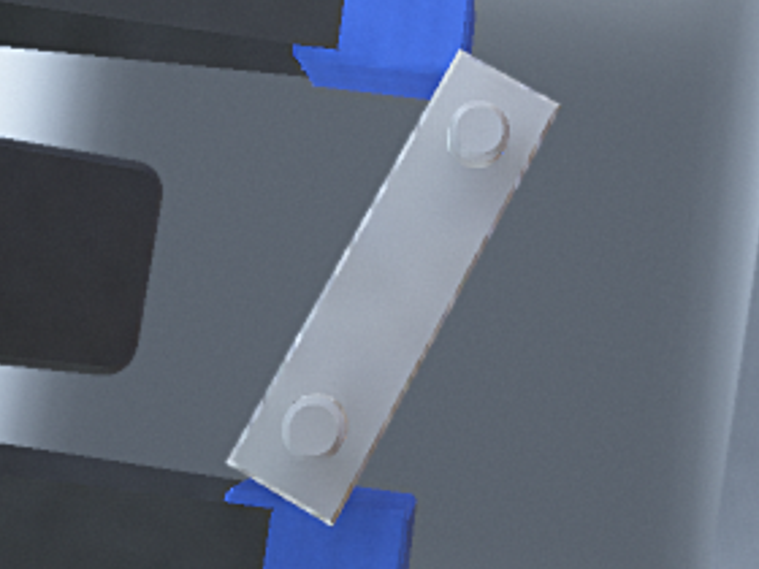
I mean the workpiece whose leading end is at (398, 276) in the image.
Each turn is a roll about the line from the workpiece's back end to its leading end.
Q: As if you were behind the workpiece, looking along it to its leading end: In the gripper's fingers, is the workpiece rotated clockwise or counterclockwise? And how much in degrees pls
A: counterclockwise, 22 deg

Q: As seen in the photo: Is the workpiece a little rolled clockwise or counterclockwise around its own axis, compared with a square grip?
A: clockwise

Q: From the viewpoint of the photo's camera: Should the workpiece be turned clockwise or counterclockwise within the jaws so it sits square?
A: counterclockwise

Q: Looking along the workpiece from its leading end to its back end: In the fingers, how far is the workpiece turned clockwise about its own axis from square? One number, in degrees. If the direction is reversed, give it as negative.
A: 22

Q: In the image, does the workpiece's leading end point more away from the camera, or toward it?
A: toward
